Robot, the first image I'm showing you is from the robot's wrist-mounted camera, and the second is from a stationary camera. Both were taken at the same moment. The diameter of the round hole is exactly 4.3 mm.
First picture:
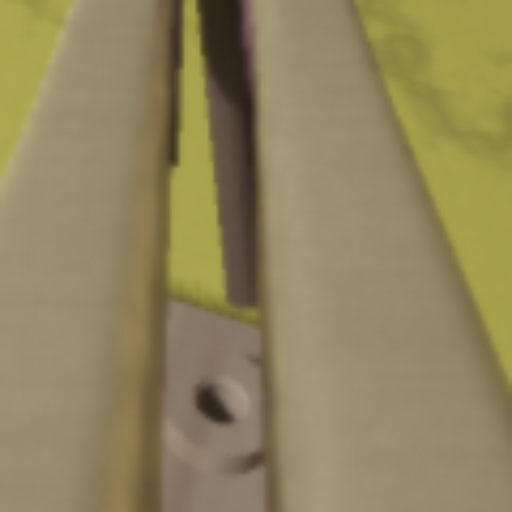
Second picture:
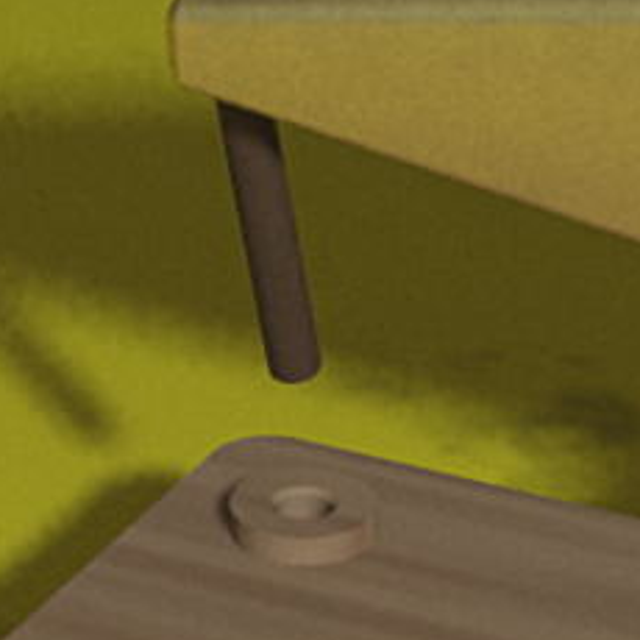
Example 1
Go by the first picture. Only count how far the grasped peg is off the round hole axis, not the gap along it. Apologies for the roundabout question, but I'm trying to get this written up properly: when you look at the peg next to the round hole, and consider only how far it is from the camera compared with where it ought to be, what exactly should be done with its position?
Move it closer to the camera

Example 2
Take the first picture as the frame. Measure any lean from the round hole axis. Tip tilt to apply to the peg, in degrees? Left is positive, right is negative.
+18°
